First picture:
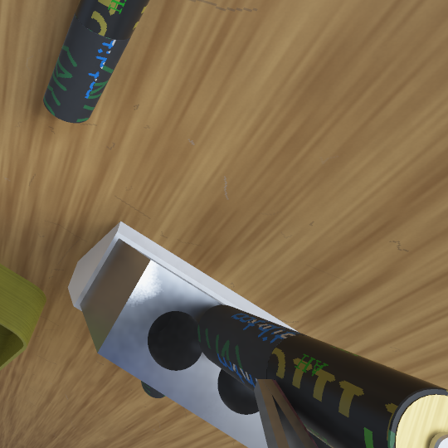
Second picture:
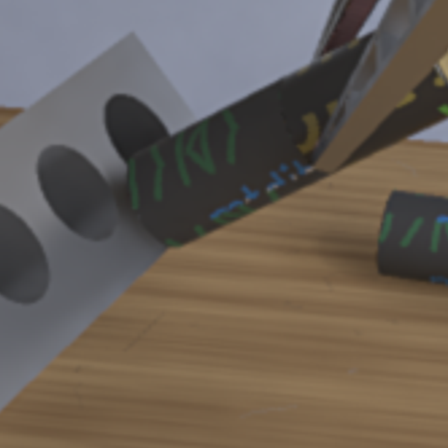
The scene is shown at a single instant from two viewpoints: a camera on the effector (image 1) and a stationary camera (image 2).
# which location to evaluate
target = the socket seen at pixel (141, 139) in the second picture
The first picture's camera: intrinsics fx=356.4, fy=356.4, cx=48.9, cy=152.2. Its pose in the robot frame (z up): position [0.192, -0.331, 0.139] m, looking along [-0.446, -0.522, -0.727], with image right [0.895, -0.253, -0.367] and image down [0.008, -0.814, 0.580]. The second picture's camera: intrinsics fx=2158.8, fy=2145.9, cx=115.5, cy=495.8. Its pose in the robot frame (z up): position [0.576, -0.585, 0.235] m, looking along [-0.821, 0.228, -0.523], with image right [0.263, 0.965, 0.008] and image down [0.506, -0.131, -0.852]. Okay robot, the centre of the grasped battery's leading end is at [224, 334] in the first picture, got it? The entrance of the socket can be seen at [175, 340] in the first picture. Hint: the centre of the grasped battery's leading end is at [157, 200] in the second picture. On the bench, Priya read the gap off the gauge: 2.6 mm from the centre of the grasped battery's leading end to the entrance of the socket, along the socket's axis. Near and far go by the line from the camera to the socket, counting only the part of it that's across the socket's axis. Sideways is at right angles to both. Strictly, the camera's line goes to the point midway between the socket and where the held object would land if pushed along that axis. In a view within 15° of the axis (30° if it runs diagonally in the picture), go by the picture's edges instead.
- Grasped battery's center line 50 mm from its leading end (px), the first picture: [345, 400]
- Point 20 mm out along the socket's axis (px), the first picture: [200, 368]
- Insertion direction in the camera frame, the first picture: [-0.04, 0.08, 1.00]
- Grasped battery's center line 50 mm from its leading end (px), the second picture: [364, 97]
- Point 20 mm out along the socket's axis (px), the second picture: [210, 89]
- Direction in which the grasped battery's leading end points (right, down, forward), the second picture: [-0.77, 0.31, 0.56]
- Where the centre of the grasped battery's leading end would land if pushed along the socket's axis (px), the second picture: [148, 206]
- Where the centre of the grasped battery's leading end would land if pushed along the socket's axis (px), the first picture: [220, 331]
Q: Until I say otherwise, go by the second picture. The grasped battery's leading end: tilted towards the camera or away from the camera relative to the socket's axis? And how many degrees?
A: Towards, 2 degrees
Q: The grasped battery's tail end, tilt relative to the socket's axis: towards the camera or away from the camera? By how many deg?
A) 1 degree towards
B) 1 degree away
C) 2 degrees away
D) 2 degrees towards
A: C
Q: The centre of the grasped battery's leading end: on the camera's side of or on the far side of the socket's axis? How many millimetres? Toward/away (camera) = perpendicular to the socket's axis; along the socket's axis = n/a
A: Camera's side, 12.4 mm
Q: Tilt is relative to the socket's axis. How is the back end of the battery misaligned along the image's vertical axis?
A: Tilted down
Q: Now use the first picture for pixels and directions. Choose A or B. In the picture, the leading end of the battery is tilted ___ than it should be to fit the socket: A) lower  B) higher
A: A
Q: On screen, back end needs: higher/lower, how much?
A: Lower, 6°
